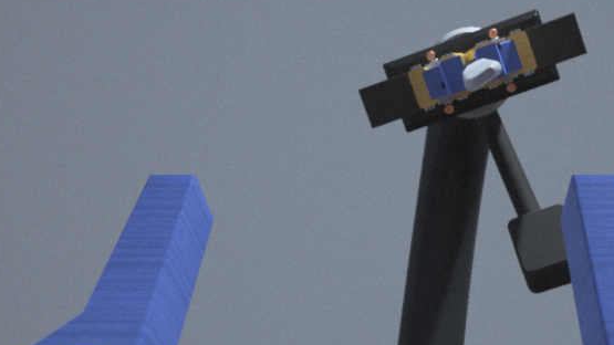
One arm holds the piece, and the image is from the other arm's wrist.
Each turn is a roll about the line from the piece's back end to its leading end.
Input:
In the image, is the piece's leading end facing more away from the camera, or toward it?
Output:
Toward
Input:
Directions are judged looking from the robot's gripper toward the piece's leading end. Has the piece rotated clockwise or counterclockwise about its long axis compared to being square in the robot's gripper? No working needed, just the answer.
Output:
Clockwise
